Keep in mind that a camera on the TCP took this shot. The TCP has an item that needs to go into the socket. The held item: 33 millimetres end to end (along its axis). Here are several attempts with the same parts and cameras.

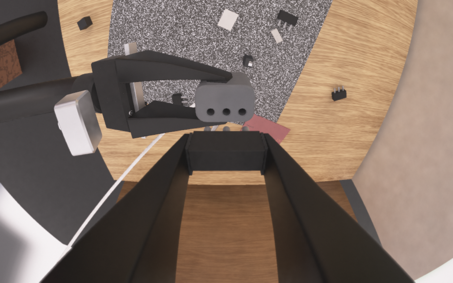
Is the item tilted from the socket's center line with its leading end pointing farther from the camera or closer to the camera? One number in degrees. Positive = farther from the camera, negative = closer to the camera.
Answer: 0
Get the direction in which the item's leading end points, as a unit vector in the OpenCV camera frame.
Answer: [0.00, -0.54, 0.84]
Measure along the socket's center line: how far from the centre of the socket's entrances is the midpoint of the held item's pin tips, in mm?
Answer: 27 mm

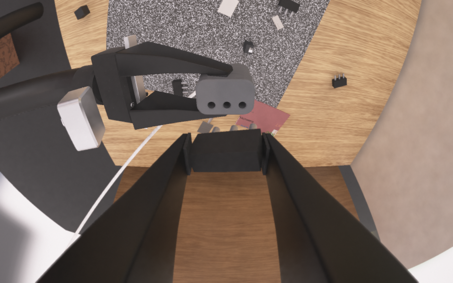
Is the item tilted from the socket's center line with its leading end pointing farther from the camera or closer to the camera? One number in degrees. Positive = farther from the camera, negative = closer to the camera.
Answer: 1
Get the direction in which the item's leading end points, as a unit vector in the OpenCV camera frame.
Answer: [0.22, -0.59, 0.78]
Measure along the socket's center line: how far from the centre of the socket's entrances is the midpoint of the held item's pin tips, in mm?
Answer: 33 mm

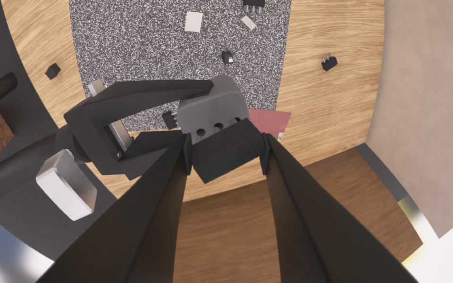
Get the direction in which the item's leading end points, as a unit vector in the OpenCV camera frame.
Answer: [-0.29, -0.50, 0.81]
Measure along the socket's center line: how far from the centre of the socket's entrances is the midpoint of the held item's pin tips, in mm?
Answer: 2 mm

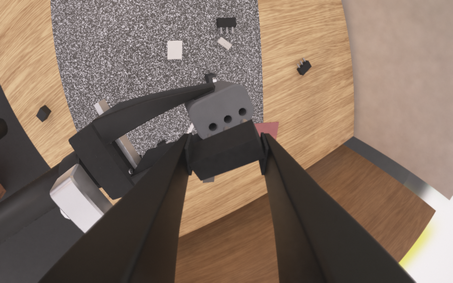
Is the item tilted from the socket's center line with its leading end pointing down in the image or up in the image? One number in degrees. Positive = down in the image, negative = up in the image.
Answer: -11
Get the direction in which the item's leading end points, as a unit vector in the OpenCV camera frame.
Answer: [0.00, -0.54, 0.84]
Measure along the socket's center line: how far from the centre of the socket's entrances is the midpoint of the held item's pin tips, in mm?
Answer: 15 mm

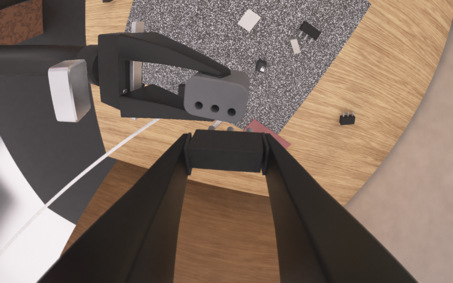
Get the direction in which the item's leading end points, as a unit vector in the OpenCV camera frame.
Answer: [0.11, -0.52, 0.85]
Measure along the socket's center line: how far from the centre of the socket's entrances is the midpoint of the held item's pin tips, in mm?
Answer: 17 mm
